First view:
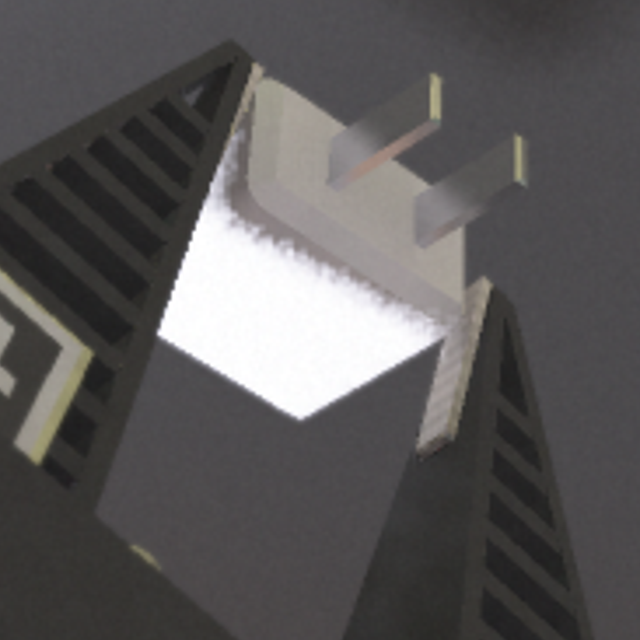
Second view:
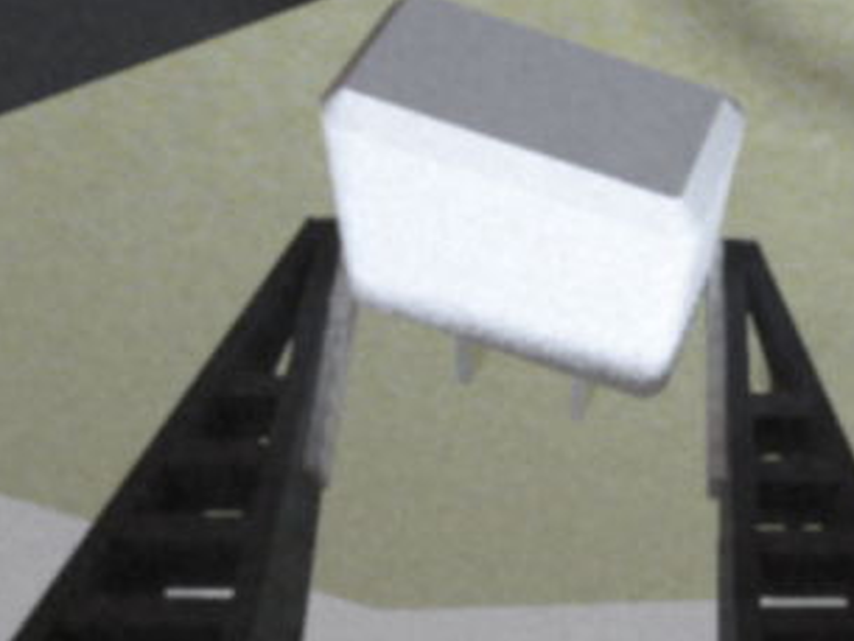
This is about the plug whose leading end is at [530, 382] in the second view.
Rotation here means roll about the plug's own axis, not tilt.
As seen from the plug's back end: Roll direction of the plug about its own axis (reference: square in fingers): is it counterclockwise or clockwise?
clockwise

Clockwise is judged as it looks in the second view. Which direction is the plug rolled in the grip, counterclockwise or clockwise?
clockwise

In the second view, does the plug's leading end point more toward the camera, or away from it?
away

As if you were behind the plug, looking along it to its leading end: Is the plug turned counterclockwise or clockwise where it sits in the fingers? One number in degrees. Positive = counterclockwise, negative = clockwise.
-17

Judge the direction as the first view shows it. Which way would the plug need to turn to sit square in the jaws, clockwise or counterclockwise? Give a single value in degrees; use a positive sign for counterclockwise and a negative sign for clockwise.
-17
